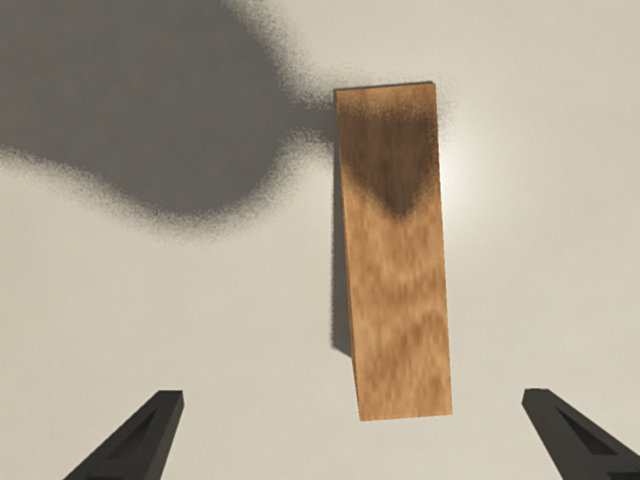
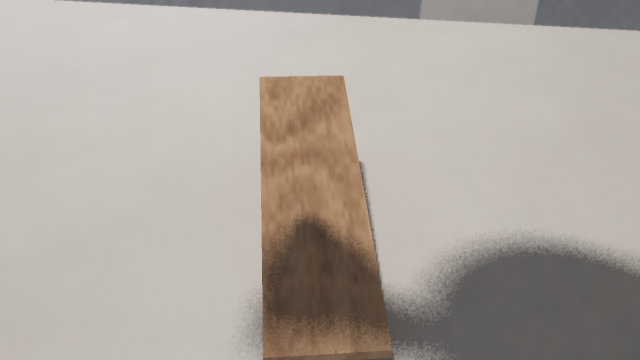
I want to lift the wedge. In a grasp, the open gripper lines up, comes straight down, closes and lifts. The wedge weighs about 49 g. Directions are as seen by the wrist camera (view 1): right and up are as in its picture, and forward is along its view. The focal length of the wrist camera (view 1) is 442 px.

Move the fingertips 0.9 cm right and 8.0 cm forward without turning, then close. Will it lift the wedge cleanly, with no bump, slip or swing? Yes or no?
Yes

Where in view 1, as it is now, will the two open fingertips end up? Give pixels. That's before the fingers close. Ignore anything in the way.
(267, 326) and (453, 326)

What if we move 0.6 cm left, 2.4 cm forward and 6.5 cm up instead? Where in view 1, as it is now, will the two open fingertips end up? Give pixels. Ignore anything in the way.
(187, 124) and (460, 126)

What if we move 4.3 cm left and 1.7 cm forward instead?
(35, 373) and (326, 372)

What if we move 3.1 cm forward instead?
(217, 358) and (473, 357)

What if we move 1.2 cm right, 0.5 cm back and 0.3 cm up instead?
(233, 390) and (588, 388)
